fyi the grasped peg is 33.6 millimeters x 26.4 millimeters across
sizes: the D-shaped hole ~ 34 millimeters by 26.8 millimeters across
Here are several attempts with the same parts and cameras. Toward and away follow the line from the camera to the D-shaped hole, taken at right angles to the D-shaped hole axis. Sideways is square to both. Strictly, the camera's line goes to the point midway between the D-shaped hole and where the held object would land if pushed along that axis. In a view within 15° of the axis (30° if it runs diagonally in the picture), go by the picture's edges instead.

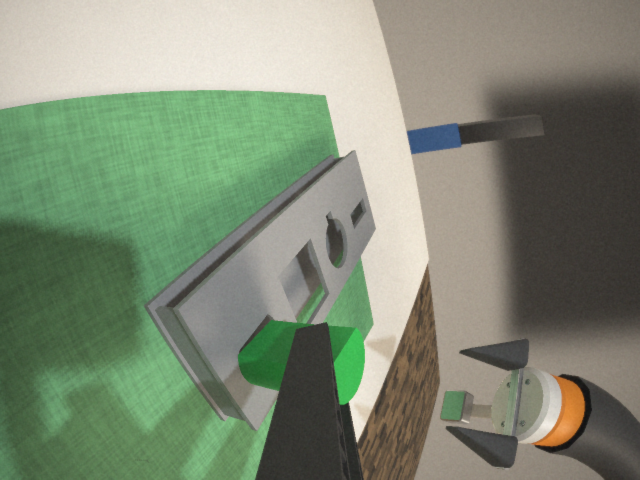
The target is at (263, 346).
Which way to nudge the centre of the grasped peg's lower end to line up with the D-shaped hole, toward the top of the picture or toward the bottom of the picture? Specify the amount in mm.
Up, 3 mm
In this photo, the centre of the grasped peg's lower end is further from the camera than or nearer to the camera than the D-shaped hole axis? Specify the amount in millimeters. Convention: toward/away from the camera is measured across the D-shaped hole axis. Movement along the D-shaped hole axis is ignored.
Nearer, 2 mm
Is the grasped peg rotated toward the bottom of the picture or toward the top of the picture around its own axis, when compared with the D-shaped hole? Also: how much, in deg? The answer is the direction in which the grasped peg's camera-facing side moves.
Up, 4°
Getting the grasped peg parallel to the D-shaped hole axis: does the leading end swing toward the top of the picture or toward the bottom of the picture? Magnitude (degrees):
Down, 2°
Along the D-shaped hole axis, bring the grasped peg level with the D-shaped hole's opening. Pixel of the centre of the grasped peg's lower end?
(260, 351)
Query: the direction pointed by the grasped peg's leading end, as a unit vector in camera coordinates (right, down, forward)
[-0.85, 0.05, 0.52]

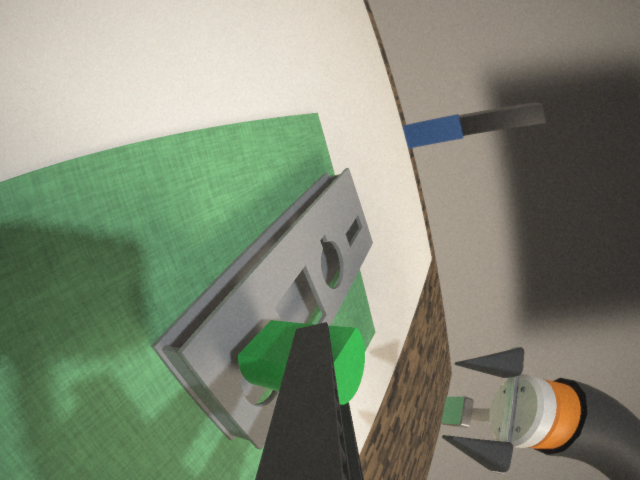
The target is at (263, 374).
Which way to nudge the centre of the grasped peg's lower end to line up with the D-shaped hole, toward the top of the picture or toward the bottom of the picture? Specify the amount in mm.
Down, 11 mm
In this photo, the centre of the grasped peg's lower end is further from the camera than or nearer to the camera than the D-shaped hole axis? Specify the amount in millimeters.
Nearer, 16 mm
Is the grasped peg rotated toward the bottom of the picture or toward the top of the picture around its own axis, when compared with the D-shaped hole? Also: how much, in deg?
Up, 6°
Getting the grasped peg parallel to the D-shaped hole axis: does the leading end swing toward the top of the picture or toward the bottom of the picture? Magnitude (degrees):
Down, 4°
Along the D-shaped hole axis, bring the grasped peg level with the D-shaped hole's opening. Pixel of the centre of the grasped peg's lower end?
(246, 350)
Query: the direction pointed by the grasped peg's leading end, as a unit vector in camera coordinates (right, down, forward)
[-0.85, 0.05, 0.52]

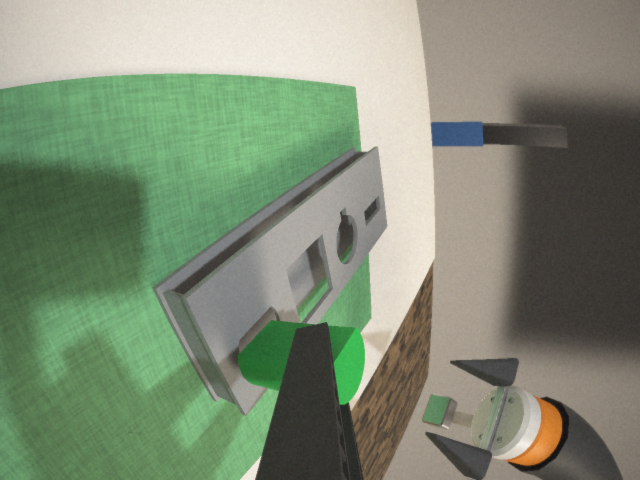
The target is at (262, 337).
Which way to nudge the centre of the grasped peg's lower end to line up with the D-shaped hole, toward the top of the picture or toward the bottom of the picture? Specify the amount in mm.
Up, 7 mm
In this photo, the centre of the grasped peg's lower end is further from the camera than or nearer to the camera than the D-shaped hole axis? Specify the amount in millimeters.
Nearer, 5 mm
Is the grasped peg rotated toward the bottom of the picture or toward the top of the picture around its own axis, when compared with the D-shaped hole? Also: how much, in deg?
Up, 3°
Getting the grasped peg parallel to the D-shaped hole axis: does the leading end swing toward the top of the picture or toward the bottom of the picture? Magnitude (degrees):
Up, 6°
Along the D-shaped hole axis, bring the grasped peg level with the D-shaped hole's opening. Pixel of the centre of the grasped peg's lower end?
(252, 348)
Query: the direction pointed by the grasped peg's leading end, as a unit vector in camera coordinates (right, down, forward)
[-0.85, 0.05, 0.52]

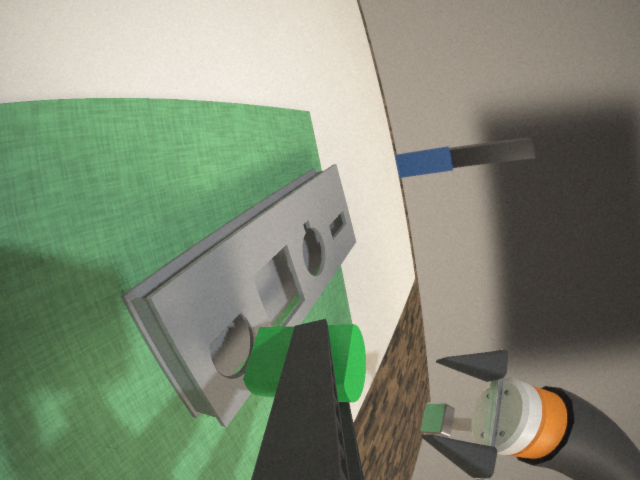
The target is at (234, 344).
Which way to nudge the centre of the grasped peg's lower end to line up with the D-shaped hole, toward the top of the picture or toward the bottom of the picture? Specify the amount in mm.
Up, 7 mm
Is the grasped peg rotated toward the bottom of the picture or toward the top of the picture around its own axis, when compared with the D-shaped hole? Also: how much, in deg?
Down, 21°
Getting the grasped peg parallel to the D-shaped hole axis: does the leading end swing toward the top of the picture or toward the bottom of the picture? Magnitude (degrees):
Up, 3°
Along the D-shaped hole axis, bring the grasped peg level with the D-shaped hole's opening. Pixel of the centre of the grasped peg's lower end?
(234, 358)
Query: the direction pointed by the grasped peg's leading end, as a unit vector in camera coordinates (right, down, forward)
[-0.92, 0.13, 0.37]

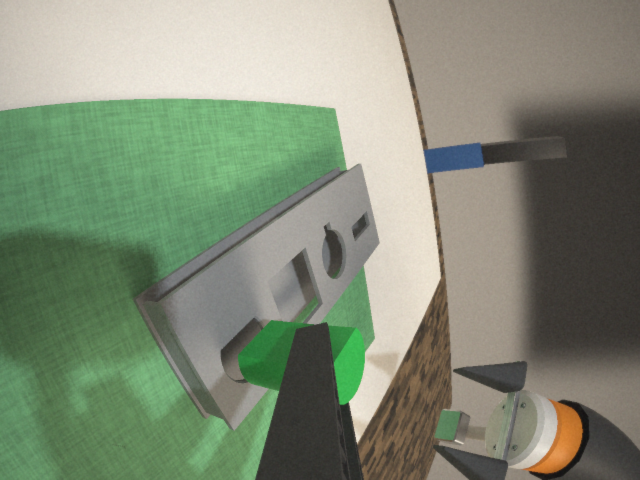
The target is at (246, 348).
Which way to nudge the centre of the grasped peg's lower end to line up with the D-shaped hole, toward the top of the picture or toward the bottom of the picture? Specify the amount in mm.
0 mm
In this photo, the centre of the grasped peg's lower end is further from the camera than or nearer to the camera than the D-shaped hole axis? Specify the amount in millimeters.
0 mm
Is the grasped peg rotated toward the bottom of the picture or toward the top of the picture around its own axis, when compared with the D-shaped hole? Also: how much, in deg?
0°
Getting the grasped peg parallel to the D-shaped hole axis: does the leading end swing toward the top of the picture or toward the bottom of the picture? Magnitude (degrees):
0°
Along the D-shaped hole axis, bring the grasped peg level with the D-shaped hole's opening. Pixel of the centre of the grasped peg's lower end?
(246, 348)
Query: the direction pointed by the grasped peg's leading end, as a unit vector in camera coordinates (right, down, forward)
[-0.85, 0.05, 0.52]

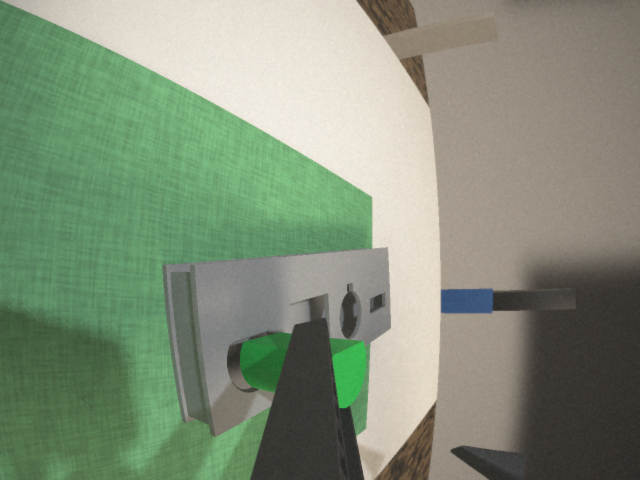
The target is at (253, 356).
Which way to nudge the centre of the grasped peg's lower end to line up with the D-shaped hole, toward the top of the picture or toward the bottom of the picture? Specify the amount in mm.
Down, 2 mm
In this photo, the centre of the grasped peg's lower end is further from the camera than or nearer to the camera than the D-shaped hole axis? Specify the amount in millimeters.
Further, 4 mm
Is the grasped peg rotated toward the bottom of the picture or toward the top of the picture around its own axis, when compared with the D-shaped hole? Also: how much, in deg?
Up, 4°
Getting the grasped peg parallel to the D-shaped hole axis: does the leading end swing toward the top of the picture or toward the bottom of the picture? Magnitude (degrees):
0°
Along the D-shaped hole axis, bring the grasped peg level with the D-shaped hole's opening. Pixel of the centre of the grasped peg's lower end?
(259, 354)
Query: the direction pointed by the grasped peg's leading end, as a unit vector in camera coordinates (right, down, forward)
[-0.85, 0.05, 0.52]
